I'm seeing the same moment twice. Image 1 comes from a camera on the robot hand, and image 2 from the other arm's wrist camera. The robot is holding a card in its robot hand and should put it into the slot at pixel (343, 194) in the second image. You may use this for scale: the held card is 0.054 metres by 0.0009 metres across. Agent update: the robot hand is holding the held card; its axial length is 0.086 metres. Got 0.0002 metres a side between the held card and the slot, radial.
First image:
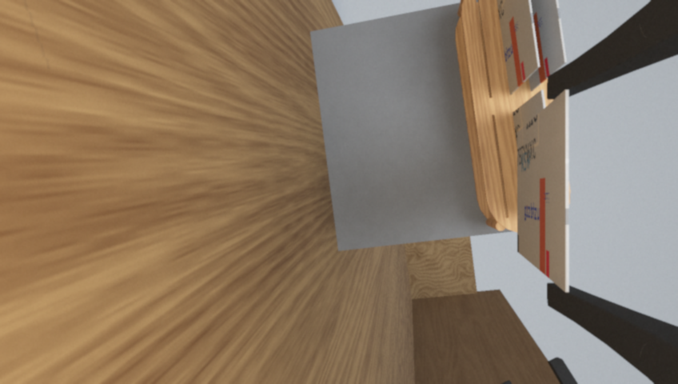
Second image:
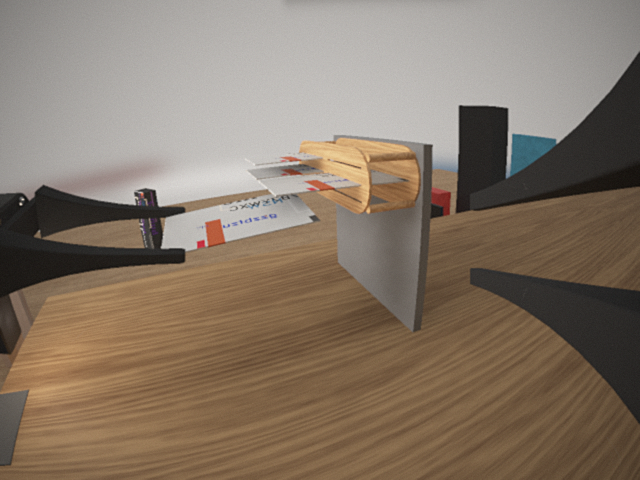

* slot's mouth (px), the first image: (500, 166)
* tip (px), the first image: (518, 192)
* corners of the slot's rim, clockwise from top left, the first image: (492, 116), (494, 116), (508, 215), (505, 216)
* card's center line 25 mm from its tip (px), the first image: (527, 191)
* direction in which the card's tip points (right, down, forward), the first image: [0.24, 0.00, 0.97]
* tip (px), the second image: (305, 203)
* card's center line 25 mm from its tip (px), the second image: (264, 212)
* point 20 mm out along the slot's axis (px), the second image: (315, 197)
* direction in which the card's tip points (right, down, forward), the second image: [0.94, -0.23, 0.27]
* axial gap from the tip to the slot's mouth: 31.3 mm
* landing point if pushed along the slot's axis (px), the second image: (352, 197)
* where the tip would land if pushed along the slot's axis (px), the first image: (504, 192)
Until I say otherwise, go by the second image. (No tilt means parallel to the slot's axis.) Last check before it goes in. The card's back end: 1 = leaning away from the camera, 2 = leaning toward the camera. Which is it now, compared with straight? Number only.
1
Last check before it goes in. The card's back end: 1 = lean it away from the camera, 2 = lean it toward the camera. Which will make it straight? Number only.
2
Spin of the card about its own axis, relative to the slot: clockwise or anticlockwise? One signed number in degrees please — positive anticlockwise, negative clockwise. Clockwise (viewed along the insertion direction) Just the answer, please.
-7.5
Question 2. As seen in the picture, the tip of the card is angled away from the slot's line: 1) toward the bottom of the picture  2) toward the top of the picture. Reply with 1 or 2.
2
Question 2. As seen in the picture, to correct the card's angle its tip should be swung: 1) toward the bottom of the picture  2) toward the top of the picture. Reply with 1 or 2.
1
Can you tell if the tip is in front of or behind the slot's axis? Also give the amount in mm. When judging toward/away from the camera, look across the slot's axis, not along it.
13.4 mm in front
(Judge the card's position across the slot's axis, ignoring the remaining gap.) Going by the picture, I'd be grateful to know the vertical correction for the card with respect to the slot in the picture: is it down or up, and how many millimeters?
Up, 3.1 mm
